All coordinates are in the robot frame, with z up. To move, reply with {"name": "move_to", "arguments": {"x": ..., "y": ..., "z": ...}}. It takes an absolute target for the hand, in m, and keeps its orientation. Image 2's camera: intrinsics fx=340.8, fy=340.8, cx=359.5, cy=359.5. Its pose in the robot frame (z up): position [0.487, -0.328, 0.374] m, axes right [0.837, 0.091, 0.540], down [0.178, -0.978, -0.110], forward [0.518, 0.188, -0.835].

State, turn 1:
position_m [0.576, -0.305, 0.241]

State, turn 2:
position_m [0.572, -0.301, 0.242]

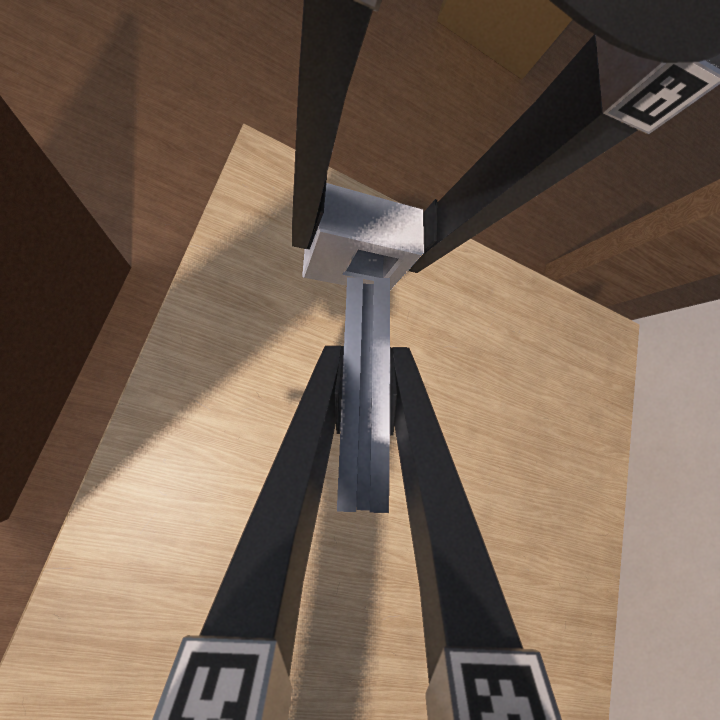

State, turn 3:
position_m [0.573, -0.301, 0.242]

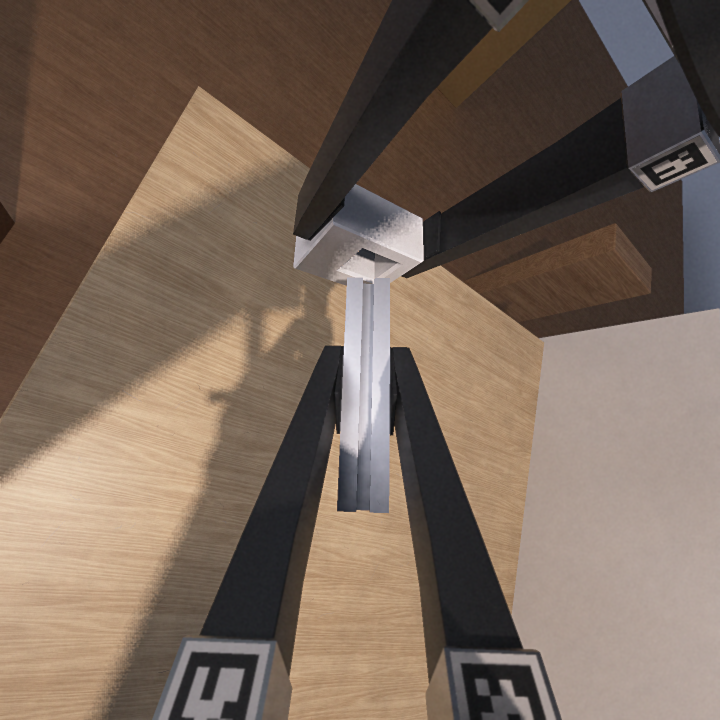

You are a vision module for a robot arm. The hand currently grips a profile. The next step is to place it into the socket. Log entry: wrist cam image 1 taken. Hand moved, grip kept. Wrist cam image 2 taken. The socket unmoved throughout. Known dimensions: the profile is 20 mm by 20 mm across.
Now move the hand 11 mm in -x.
{"name": "move_to", "arguments": {"x": 0.562, "y": -0.301, "z": 0.242}}
